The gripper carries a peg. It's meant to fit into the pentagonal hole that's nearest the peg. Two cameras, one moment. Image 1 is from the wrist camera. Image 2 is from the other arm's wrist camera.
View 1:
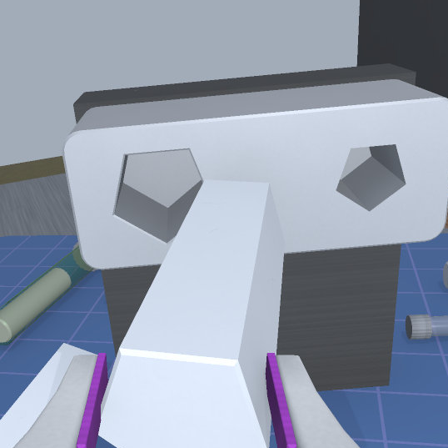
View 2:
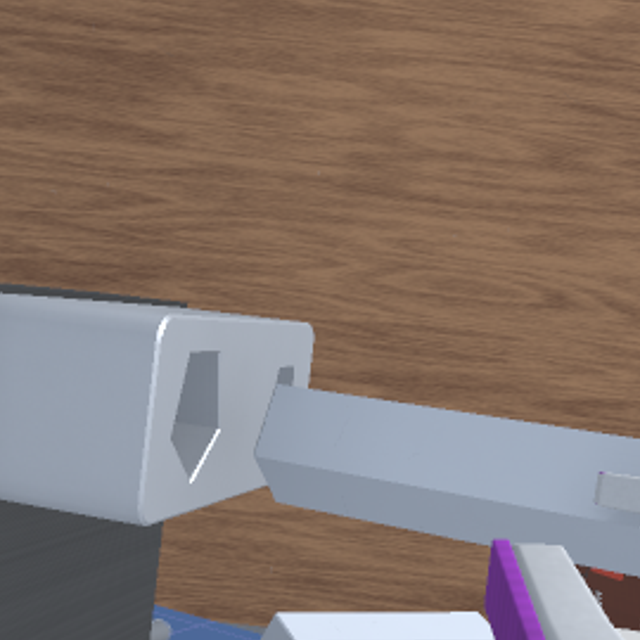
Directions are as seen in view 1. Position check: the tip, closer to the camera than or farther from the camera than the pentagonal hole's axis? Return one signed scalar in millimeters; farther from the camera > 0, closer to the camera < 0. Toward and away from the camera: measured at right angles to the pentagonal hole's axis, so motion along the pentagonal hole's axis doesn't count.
5.1
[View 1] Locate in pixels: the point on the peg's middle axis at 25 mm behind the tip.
(223, 264)
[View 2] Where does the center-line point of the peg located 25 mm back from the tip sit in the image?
(396, 458)
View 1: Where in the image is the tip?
(235, 222)
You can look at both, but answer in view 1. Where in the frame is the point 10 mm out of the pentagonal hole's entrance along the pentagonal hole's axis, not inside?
(160, 207)
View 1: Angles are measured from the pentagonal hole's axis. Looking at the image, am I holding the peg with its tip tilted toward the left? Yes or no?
No
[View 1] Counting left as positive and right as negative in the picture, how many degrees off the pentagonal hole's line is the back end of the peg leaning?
11°
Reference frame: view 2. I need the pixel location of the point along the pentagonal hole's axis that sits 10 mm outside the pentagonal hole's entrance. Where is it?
(248, 418)
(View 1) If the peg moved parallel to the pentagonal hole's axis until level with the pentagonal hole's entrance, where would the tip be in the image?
(231, 206)
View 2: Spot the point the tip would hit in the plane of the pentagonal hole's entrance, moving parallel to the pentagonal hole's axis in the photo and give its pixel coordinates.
(227, 429)
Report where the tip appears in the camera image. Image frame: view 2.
(283, 438)
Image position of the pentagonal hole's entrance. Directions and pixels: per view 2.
(199, 411)
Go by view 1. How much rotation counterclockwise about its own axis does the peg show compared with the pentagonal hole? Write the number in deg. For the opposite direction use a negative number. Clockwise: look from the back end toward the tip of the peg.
-5
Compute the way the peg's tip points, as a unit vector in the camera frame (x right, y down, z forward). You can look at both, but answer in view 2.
[-0.85, -0.14, 0.51]
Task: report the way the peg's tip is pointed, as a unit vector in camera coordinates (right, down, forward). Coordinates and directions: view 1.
[0.18, -0.46, 0.87]
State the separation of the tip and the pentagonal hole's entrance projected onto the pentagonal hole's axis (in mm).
12.2
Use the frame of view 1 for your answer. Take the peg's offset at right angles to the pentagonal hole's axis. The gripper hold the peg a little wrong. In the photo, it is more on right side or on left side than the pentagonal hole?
Right side
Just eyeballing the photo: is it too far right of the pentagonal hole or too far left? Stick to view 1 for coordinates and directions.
It's too far right.
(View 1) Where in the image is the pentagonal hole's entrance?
(161, 195)
